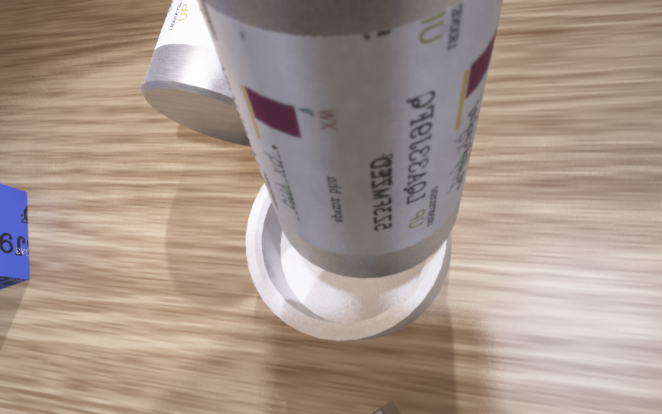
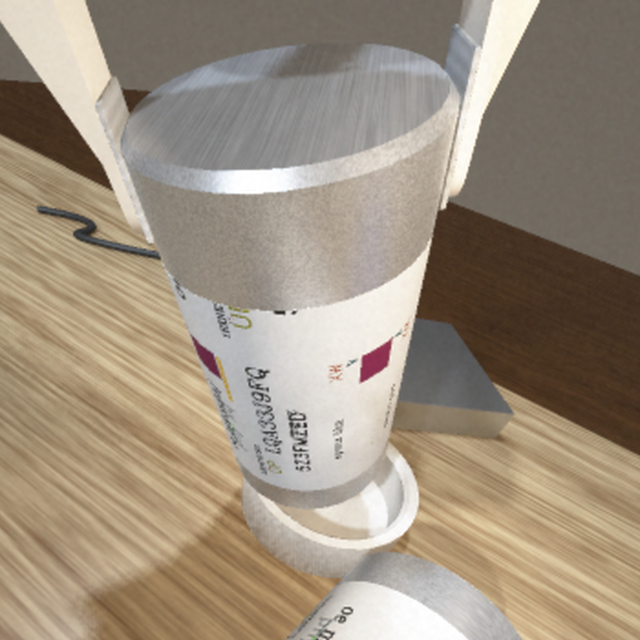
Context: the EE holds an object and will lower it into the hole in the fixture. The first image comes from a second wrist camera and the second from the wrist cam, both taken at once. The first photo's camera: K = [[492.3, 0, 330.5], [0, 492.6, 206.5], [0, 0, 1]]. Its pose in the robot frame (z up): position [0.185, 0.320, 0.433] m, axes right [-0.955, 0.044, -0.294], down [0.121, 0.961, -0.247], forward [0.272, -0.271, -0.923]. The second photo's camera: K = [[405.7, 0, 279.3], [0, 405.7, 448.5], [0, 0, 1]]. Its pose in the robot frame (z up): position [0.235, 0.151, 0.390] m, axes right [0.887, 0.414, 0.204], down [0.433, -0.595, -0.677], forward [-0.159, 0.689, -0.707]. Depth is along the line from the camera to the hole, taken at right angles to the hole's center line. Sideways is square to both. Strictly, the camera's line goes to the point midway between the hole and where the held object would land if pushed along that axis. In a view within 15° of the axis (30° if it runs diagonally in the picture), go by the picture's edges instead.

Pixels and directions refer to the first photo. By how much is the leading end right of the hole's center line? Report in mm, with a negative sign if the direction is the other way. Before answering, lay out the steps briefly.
Leading end at (366, 198), hole at (340, 232)
Gap along the axis ≈ 15.4 mm
Pushed straight in, it lands at (376, 209)
Its miss has a component of 36.1 px right
Scale that way ≈ 2.62 px/mm
Offset = 36.1 / 2.62 = 13.8 mm
Answer: +13.8
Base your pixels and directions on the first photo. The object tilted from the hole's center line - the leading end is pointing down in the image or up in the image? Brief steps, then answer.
Leading end at (366, 198)
50 mm back along its center line: (358, 89)
If it were straight, that would be at (320, 145)
The difference has a component of 56.0 px up in the image
At about 3.66 px/mm, that's 56.0 / 3.66 = 15.3 mm
Its back end leans asin(15.3 / 50) = 18° that way, so its leading end points down in the image
Answer: down
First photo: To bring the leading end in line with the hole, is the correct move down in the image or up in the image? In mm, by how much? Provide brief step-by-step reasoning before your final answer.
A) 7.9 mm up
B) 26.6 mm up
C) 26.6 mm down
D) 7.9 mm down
Leading end at (366, 198), hole at (340, 232)
Gap along the axis ≈ 15.4 mm
Pushed straight in, it lands at (376, 209)
Its miss has a component of 20.8 px up in the image
Scale that way ≈ 2.62 px/mm
Offset = 20.8 / 2.62 = 7.9 mm
Answer: D
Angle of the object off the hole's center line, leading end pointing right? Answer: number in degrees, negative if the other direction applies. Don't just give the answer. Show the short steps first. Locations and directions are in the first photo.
Leading end at (366, 198)
50 mm back along its center line: (358, 89)
If it were straight, that would be at (320, 145)
The difference has a component of 34.6 px right
At about 3.86 px/mm, that's 34.6 / 3.86 = 9.0 mm
Its back end leans asin(9.0 / 50) = 10° that way, so its leading end points left
Answer: -10
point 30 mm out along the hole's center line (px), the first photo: (314, 213)
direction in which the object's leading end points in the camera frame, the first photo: [0.10, 0.54, 0.84]
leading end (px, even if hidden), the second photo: (309, 443)
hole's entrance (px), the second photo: (335, 470)
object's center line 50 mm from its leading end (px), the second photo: (302, 353)
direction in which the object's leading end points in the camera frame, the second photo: [0.10, 0.54, 0.84]
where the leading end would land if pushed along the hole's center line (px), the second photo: (300, 467)
